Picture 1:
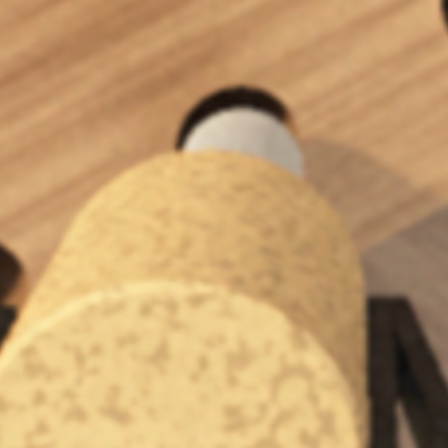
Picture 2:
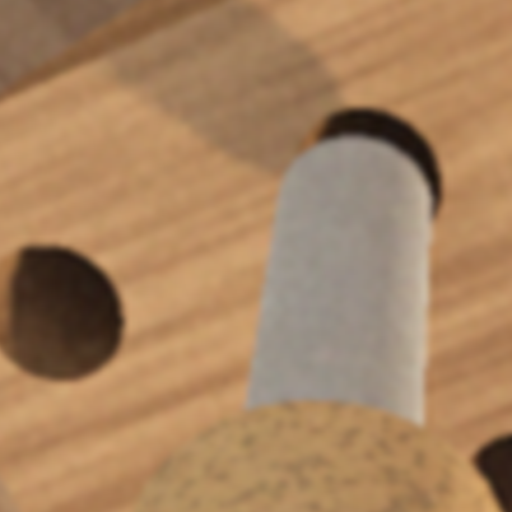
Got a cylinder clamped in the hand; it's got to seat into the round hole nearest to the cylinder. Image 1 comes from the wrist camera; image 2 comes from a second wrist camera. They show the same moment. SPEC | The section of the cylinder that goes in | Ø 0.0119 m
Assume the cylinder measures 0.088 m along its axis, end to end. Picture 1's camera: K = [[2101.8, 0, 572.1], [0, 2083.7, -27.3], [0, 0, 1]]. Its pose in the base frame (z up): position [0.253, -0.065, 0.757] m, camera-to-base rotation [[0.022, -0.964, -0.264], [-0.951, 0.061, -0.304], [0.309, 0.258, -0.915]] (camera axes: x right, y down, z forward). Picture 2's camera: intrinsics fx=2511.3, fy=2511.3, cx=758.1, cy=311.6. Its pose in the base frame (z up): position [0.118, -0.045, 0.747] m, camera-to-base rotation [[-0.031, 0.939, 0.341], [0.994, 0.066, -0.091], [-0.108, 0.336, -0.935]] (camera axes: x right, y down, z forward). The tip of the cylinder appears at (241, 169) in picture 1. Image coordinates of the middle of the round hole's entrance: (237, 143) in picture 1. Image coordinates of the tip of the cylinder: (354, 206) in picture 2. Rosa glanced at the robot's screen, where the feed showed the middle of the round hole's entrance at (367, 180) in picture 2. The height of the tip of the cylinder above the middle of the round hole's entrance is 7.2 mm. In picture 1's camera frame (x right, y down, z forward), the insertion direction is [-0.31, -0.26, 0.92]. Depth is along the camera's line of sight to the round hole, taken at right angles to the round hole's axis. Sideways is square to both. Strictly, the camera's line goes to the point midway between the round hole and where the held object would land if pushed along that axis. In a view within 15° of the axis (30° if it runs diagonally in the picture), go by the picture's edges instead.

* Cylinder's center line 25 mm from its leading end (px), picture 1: (227, 227)
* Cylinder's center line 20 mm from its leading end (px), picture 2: (342, 331)
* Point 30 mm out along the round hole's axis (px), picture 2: (259, 303)
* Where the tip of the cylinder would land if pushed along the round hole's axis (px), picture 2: (377, 179)
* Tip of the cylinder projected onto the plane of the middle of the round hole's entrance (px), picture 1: (229, 145)

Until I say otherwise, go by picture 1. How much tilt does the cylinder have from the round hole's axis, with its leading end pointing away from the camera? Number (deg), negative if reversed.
13

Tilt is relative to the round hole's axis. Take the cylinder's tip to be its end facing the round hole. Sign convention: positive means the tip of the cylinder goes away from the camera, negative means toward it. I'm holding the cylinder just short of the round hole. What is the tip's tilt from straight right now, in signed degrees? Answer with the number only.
13

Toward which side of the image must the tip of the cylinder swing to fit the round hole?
Left

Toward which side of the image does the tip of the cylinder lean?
Right

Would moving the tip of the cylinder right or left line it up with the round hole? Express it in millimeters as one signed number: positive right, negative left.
0.8

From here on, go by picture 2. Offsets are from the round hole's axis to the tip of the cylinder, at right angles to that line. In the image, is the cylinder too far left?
No

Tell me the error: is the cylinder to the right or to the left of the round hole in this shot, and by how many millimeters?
To the right, 0.8 millimeters
